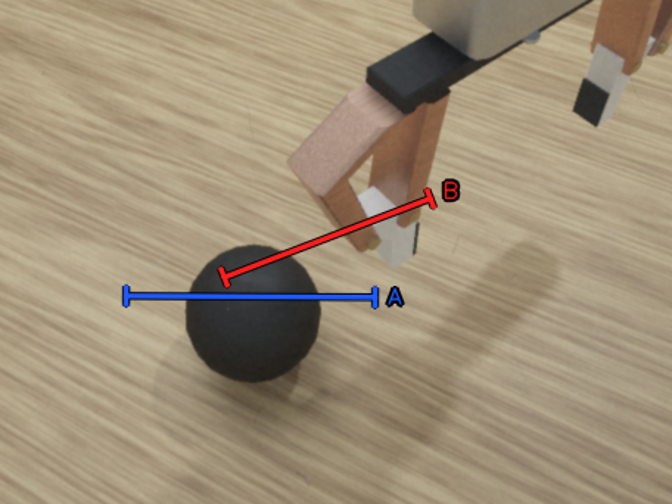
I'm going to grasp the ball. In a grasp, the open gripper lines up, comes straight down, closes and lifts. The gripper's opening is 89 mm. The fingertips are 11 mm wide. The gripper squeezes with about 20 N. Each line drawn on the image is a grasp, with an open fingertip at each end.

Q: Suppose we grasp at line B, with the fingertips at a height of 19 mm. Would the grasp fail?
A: Yes.
